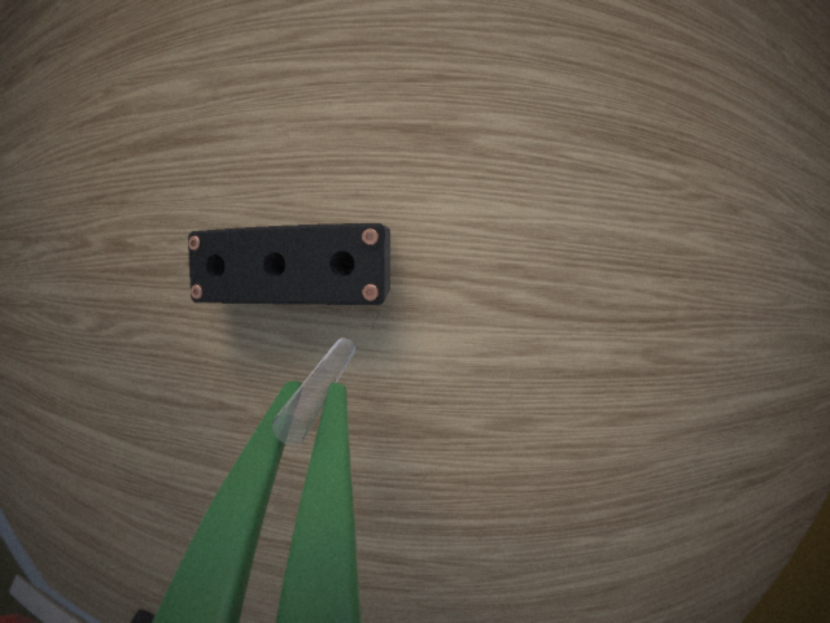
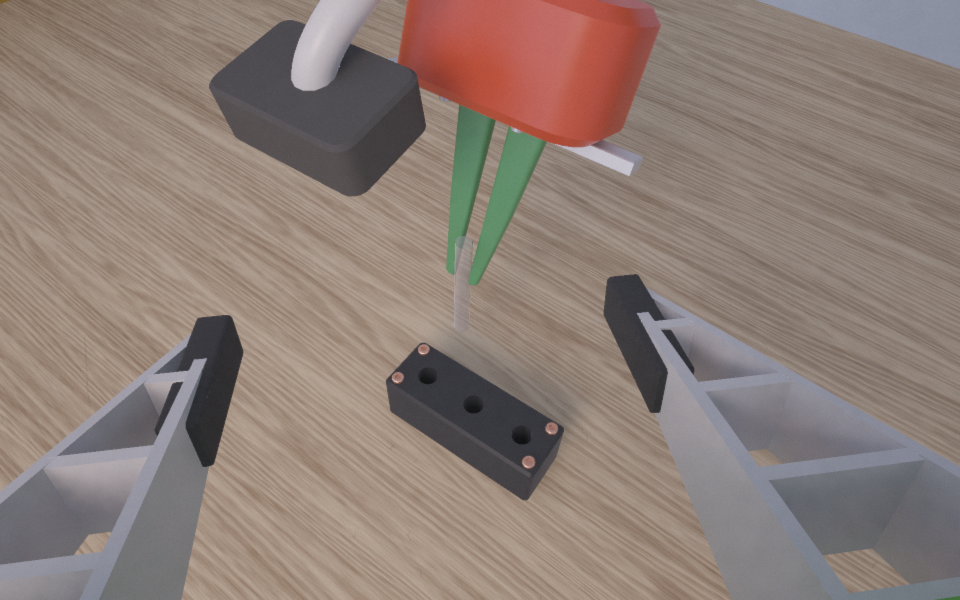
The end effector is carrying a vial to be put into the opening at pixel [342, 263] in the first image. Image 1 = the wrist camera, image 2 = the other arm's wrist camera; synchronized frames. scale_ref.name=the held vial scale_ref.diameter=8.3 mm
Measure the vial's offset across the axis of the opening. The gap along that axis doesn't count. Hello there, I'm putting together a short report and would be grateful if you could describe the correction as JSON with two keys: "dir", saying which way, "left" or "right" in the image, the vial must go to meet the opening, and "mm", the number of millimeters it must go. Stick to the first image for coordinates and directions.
{"dir": "left", "mm": 1.5}

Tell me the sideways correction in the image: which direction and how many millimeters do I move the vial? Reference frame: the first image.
Left, 1.5 mm

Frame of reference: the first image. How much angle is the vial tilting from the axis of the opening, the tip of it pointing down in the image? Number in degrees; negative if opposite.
-0.1

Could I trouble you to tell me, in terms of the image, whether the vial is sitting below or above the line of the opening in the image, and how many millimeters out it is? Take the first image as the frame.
Below, 32.2 mm

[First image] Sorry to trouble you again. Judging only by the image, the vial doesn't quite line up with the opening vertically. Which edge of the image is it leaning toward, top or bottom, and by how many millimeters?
Bottom, 32.2 mm
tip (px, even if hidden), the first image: [345, 347]
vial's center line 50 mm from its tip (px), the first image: [308, 400]
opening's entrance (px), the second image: [427, 375]
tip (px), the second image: [461, 326]
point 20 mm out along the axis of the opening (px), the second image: [426, 354]
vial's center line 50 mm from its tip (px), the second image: [463, 265]
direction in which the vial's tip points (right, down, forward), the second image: [-0.04, 0.62, 0.78]
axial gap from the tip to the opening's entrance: 6.4 mm
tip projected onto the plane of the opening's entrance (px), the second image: [461, 333]
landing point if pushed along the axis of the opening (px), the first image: [348, 343]

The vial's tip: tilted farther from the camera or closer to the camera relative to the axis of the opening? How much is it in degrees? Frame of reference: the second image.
farther, 0.2°
